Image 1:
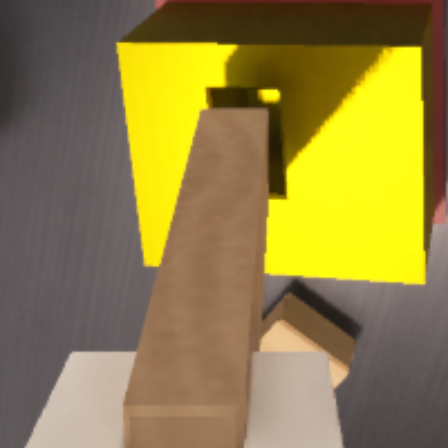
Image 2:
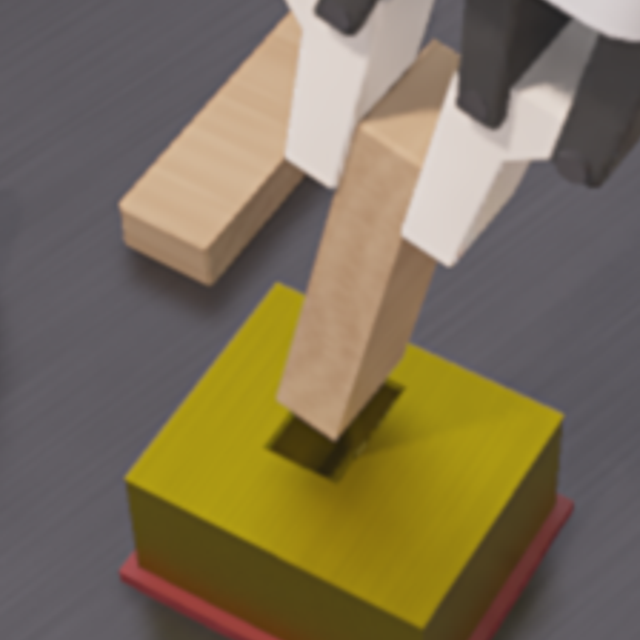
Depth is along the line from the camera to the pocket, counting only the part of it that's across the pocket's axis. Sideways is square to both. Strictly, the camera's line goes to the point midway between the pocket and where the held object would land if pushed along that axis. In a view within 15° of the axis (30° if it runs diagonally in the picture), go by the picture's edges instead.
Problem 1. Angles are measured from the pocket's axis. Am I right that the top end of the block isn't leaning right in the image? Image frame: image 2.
No
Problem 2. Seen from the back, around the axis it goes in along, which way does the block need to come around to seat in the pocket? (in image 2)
Counterclockwise
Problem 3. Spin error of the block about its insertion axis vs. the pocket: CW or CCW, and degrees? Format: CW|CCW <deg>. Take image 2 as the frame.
CW 3
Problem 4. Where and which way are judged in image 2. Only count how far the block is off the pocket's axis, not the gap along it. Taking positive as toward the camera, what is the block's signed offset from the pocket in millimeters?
-1 mm
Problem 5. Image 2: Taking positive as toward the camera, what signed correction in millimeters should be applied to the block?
+1 mm
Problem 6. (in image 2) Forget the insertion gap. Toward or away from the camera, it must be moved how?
Toward the camera
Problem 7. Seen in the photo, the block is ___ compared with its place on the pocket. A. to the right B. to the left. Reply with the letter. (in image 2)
A
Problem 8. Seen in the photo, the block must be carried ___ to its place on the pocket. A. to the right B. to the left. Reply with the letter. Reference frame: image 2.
B
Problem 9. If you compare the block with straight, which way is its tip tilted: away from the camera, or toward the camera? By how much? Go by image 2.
Away from the camera, 6 degrees
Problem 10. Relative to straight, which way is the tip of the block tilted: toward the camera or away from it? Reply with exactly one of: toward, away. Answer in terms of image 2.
away
